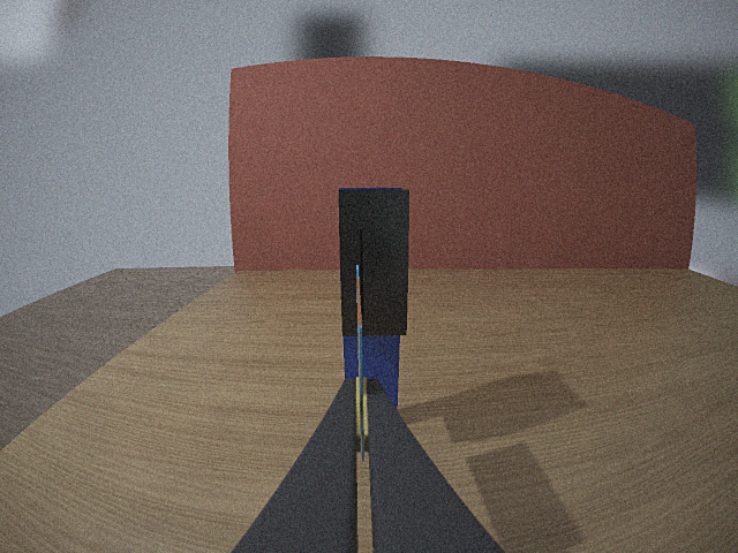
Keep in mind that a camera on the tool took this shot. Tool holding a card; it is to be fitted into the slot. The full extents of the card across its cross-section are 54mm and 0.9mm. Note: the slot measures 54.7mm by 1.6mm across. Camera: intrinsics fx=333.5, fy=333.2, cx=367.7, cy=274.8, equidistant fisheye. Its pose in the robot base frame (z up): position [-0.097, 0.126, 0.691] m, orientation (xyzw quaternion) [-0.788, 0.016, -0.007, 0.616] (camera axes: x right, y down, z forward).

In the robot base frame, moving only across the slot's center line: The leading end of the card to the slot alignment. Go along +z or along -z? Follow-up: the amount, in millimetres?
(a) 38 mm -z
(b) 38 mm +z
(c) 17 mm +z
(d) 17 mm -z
c

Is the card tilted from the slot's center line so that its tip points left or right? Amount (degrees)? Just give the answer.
left, 0.4°

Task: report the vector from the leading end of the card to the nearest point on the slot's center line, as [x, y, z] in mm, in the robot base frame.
[2.5, 0.0, 17.1]

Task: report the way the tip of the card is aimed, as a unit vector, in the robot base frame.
[-0.01, 1.00, 0.00]

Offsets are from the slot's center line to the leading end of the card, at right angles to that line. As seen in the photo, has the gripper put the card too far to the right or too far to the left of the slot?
It has put it too far to the left.

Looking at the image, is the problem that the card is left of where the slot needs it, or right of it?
It's left of it.

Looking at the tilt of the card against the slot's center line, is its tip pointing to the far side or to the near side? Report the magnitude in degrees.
far side, 0.1°

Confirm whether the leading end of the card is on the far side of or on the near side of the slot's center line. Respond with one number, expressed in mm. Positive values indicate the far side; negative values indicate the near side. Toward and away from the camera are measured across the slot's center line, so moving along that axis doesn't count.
17

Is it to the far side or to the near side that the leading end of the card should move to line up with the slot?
near side

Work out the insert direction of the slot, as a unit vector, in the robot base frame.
[0.00, 1.00, 0.00]

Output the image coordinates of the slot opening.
(361, 276)

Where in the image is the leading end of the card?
(358, 312)

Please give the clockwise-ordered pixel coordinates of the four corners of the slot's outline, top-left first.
(359, 230), (362, 230), (363, 319), (361, 319)

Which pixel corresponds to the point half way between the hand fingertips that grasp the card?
(361, 385)

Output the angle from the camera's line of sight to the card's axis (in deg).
20.1°

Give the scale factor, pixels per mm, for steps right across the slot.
1.7

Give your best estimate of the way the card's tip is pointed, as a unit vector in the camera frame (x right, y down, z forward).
[-0.04, -0.24, 0.97]

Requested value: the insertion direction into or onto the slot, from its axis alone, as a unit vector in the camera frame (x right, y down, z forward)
[-0.03, -0.24, 0.97]

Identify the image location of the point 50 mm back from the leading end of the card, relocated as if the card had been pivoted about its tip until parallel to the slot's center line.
(358, 353)

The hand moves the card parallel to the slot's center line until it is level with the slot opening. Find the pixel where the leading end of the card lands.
(358, 304)
